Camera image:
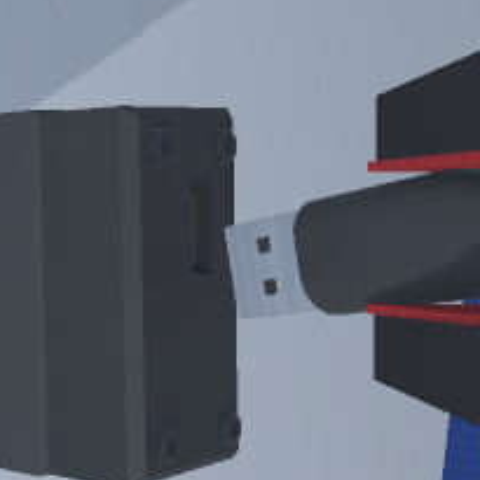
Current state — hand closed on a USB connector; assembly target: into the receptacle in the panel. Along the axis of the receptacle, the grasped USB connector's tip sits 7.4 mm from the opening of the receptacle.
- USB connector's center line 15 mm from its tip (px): (348, 253)
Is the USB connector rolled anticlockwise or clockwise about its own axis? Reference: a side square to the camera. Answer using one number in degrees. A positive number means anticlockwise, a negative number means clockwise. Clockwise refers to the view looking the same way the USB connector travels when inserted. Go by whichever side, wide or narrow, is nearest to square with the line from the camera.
-6
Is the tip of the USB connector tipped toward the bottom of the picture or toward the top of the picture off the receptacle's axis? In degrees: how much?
10° down
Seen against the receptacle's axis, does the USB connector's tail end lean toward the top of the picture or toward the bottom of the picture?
Up
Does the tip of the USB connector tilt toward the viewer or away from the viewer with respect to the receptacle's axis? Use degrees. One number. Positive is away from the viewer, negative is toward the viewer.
15
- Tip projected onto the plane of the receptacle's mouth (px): (187, 270)
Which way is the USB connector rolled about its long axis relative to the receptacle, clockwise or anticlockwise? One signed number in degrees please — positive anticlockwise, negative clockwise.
-3
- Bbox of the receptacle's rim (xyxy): [190, 181, 213, 276]
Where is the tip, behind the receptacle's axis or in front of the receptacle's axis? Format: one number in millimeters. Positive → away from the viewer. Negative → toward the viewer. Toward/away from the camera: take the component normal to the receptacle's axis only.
-3.3
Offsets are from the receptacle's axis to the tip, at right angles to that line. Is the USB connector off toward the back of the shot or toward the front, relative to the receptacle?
Toward the front
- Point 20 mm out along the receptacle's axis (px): (360, 228)
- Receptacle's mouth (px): (201, 228)
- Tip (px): (242, 272)
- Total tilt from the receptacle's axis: 18°
